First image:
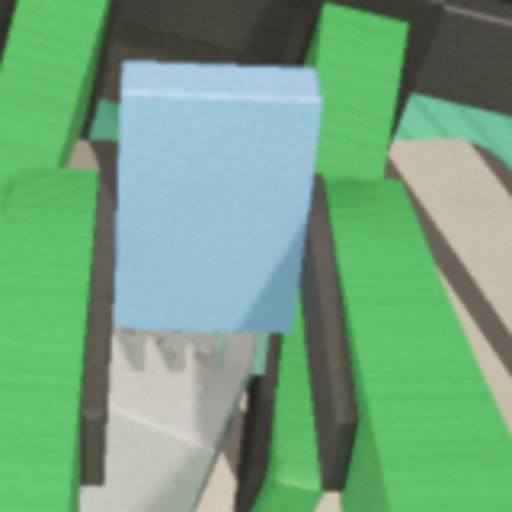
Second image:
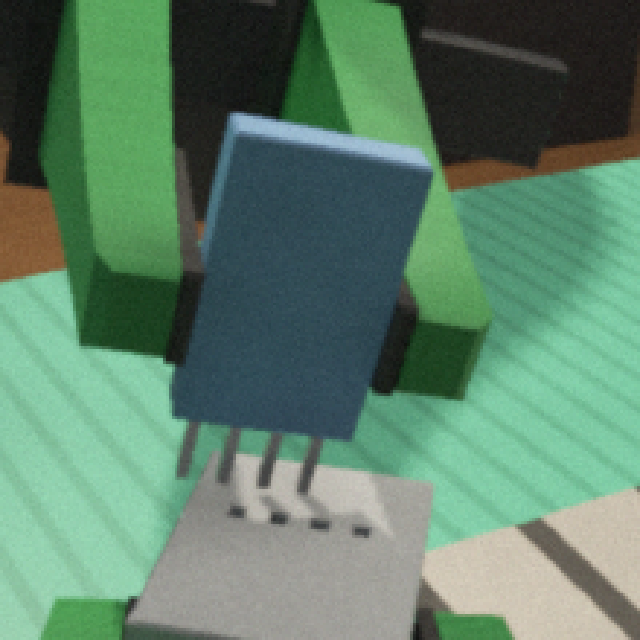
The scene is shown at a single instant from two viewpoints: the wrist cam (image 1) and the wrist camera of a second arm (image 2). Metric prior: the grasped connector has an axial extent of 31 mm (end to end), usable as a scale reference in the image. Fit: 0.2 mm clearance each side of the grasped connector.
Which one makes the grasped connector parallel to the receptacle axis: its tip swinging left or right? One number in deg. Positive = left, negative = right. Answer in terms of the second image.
-10
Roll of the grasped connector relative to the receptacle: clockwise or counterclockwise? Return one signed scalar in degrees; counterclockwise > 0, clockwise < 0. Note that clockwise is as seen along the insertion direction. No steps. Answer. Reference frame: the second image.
19
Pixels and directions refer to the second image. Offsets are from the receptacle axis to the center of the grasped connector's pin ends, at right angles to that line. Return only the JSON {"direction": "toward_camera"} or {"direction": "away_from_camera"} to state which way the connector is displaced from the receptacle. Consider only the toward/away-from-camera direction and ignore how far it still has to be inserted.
{"direction": "away_from_camera"}
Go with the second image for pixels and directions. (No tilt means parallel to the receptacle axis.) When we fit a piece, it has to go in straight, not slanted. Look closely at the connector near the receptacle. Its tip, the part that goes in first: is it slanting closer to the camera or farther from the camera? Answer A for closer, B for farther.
B
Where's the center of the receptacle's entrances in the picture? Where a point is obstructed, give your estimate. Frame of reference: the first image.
[149, 334]
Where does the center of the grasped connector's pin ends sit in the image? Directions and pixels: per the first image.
[198, 368]
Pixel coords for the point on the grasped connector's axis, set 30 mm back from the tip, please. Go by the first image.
[220, 88]
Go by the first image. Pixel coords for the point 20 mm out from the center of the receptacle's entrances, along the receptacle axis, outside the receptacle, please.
[197, 174]
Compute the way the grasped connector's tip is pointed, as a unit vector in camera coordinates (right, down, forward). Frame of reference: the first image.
[-0.05, 0.90, 0.44]
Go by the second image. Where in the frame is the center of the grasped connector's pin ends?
[241, 482]
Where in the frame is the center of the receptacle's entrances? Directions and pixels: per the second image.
[298, 521]
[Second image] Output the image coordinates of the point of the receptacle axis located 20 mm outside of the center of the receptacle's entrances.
[317, 296]
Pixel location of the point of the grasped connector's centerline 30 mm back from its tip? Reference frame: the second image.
[330, 150]
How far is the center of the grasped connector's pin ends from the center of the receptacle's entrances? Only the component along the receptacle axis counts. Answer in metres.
0.001 m
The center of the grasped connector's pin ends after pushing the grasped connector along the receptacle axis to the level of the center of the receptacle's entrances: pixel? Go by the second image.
[241, 494]
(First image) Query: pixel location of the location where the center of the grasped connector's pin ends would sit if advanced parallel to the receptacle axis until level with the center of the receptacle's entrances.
[195, 376]
